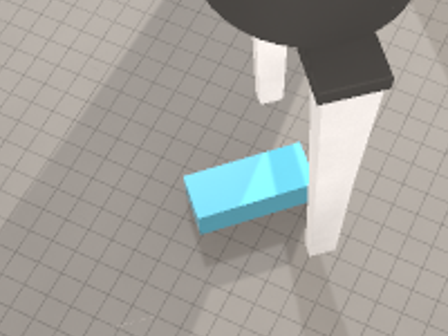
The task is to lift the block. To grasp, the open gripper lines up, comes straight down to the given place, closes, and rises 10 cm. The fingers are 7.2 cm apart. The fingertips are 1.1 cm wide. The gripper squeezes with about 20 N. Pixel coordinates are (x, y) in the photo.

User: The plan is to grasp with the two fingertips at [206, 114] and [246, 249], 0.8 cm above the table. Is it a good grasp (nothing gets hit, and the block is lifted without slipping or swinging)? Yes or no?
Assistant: Yes
